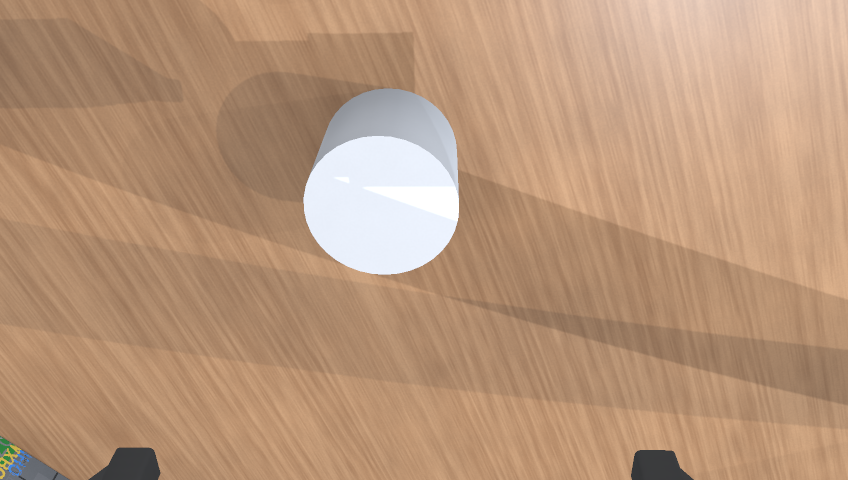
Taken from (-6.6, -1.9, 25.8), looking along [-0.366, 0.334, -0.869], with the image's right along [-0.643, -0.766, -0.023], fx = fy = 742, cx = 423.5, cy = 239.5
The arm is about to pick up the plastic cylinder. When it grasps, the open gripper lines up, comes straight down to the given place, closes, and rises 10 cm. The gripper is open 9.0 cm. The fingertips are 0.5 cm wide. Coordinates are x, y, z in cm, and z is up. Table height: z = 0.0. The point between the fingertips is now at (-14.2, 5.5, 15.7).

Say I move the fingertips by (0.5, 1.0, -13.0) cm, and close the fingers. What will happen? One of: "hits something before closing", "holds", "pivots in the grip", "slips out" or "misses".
holds

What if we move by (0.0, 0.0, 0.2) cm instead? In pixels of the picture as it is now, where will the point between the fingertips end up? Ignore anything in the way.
(392, 468)
